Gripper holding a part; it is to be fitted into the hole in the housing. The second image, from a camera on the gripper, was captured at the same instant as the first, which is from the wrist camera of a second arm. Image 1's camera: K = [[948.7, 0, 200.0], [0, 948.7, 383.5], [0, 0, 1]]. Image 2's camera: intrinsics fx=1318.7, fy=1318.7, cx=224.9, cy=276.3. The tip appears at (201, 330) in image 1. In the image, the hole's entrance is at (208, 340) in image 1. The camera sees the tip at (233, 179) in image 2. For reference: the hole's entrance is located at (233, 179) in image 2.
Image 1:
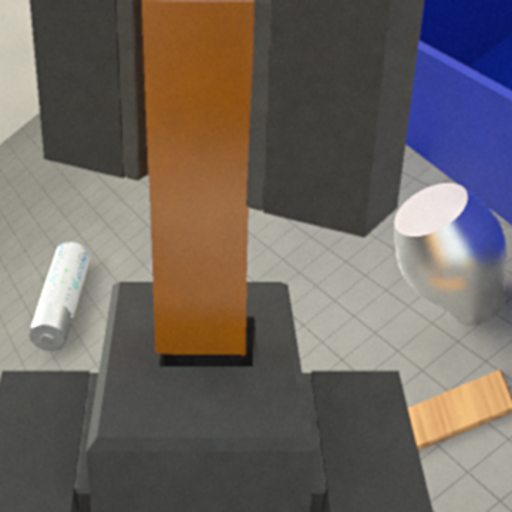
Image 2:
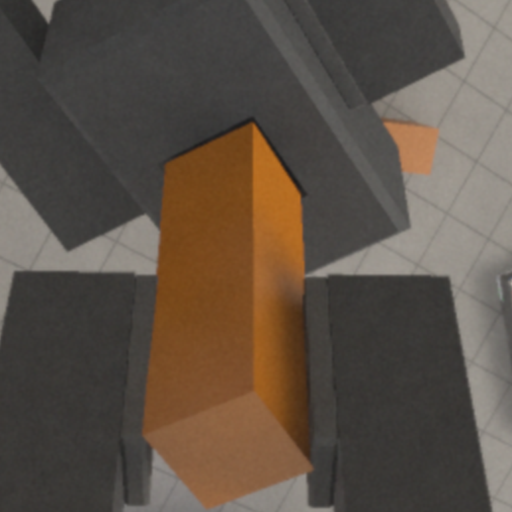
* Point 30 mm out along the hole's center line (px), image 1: (210, 130)
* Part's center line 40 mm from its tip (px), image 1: (199, 26)
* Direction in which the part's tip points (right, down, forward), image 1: [0.01, 0.82, 0.57]
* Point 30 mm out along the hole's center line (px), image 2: (231, 348)
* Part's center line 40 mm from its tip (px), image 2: (230, 421)
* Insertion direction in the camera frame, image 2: [0.01, -0.64, 0.77]
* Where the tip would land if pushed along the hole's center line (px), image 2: (233, 166)
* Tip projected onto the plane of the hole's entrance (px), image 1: (201, 347)
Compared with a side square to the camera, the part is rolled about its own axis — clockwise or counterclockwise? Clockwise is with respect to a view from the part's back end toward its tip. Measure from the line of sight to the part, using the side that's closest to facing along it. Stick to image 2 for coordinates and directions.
Counterclockwise
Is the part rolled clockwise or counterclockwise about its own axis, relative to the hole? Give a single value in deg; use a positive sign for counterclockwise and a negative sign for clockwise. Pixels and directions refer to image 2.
-2
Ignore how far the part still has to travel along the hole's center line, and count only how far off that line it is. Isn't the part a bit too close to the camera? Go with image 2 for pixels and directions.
Yes
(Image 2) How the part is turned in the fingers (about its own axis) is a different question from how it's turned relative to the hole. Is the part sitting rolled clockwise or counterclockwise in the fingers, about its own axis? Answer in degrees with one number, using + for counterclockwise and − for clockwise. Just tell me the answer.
30
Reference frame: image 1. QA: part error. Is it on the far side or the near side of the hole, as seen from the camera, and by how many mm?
Near side, 2 mm
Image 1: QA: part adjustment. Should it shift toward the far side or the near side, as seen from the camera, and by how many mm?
Far side, 2 mm
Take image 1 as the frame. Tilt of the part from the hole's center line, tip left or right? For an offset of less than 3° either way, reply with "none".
none
